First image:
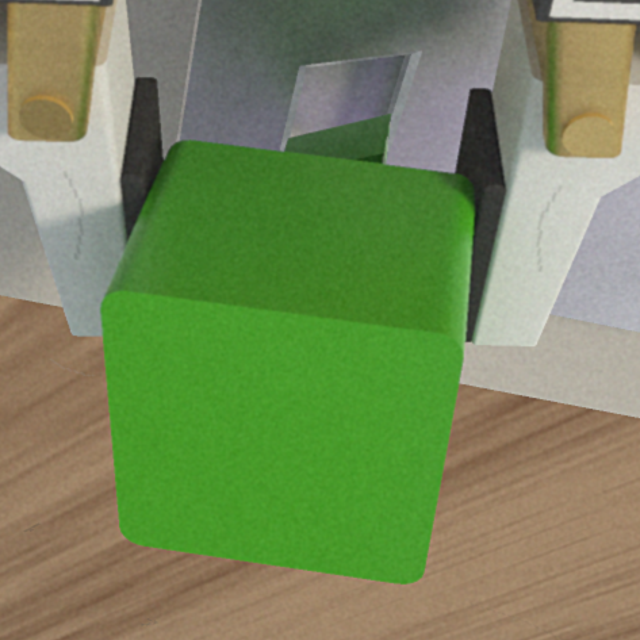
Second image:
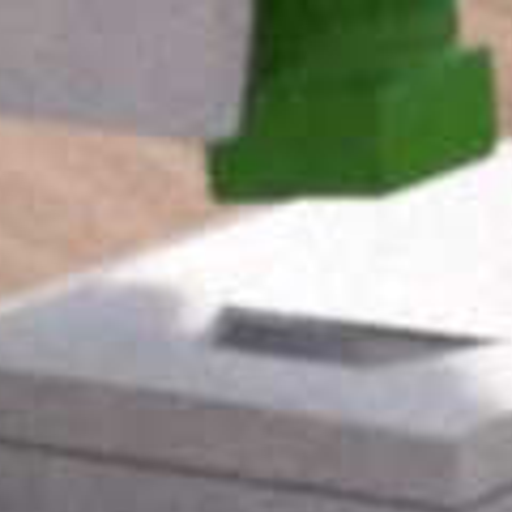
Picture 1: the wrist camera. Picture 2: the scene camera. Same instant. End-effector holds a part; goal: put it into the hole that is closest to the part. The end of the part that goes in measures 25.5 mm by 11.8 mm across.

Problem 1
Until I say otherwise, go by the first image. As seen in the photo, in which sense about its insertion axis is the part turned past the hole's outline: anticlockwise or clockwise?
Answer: anticlockwise
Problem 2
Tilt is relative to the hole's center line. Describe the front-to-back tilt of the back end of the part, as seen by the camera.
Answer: Leaning toward the camera
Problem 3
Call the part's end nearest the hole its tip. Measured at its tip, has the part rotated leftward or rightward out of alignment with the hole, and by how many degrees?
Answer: Rightward, 5°
